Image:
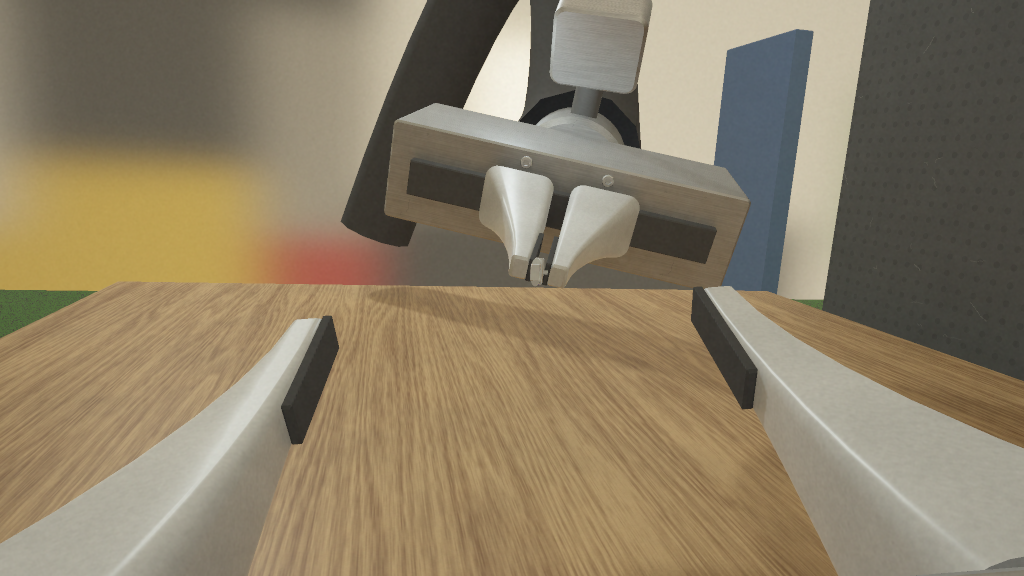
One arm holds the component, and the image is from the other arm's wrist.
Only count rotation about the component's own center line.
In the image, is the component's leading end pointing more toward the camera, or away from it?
toward
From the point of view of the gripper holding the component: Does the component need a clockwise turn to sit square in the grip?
no
